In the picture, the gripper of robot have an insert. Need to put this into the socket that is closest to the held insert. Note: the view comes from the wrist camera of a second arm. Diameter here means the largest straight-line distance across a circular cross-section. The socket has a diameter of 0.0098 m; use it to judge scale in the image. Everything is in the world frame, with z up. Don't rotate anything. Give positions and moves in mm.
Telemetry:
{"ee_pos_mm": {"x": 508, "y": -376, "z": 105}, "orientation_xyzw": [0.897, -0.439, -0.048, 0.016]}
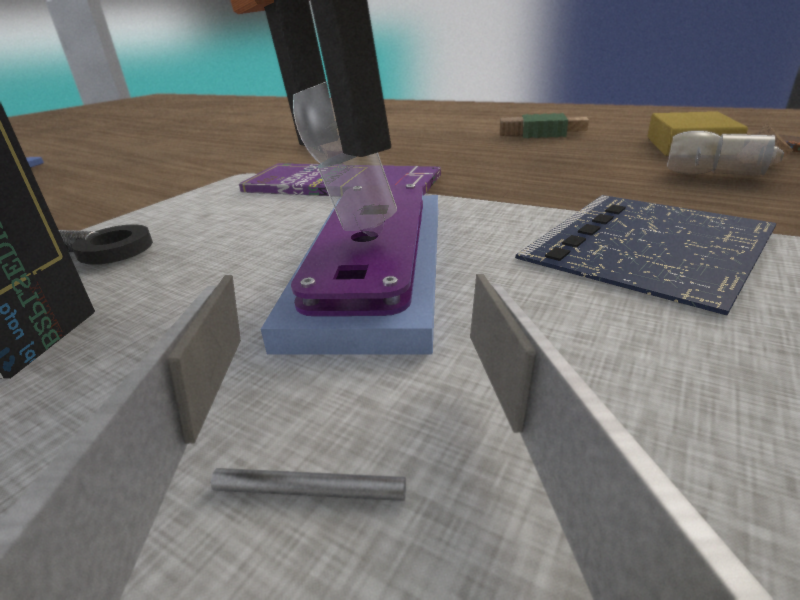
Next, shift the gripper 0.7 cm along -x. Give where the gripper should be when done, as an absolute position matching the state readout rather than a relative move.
{"x": 501, "y": -376, "z": 105}
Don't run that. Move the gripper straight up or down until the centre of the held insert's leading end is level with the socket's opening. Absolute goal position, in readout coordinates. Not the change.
{"x": 508, "y": -376, "z": 102}
